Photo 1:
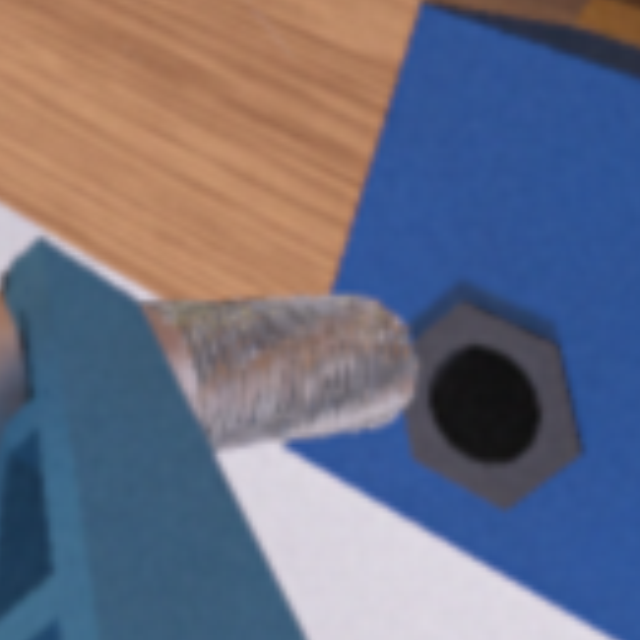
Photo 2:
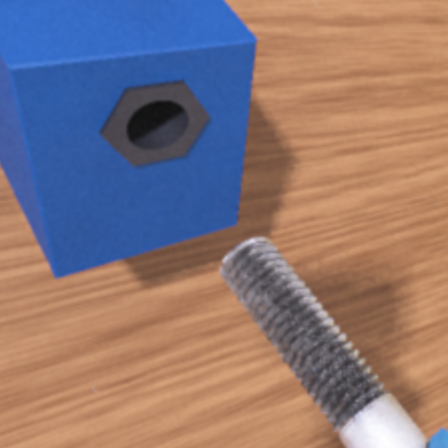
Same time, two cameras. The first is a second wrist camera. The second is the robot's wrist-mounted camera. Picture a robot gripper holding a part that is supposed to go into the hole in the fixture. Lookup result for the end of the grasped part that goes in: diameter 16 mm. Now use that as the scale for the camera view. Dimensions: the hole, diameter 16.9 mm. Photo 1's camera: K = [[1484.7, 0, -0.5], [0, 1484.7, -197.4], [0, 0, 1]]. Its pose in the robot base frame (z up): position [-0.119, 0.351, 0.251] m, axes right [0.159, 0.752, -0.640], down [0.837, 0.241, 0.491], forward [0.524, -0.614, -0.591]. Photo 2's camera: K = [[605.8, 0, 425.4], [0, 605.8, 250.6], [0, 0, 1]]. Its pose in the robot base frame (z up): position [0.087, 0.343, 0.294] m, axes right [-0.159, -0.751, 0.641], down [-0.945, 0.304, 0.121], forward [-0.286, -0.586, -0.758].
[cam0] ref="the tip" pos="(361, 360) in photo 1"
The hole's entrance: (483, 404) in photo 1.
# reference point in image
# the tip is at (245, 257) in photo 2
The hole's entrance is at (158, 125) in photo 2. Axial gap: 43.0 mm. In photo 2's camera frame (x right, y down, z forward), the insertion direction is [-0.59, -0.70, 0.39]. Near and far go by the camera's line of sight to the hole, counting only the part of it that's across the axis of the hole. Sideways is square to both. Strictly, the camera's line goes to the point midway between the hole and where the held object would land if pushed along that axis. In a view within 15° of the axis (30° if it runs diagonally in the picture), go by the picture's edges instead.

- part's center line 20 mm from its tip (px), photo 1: (285, 367)
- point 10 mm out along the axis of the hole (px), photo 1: (460, 415)
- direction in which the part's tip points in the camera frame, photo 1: [0.63, 0.23, 0.74]
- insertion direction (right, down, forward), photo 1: [0.59, 0.17, 0.79]
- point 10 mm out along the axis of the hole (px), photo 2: (174, 149)
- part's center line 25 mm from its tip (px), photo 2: (300, 328)
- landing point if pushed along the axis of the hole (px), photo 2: (174, 151)
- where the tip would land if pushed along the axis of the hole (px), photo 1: (475, 323)

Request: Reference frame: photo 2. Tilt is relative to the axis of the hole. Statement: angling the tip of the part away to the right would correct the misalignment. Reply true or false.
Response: true

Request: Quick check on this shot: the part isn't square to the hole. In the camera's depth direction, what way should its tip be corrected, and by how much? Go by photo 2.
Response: Away from the camera, 5°

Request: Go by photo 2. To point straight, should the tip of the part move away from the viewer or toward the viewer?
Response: away

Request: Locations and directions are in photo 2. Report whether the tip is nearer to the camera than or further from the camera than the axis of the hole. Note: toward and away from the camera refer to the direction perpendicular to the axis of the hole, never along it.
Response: further
